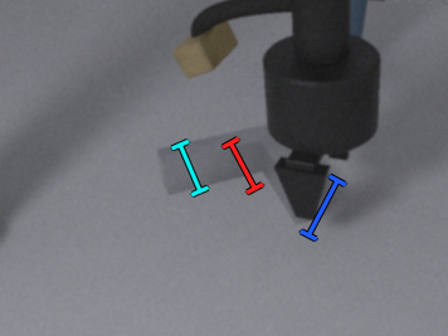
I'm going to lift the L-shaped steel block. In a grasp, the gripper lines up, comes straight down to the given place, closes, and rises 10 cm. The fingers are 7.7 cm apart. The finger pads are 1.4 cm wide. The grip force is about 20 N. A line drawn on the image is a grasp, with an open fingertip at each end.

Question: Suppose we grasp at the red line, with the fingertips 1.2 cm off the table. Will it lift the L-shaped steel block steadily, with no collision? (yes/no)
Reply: yes
